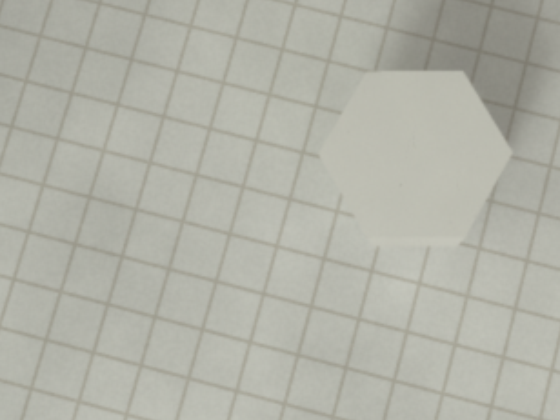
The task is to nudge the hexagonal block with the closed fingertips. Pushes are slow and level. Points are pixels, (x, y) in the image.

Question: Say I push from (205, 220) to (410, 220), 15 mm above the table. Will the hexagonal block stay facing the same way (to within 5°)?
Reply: No
